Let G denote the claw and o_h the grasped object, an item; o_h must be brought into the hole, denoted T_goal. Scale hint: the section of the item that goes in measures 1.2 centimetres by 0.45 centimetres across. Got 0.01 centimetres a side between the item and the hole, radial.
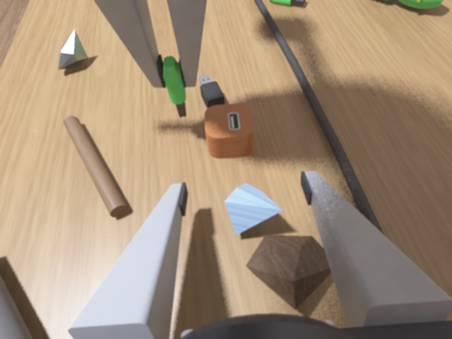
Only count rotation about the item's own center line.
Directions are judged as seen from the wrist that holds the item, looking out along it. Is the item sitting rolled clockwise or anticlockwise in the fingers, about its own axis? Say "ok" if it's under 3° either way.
Anticlockwise
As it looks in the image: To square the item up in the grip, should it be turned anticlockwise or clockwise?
Clockwise
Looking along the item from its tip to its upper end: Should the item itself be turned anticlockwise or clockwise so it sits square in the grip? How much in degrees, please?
Anticlockwise, 9°
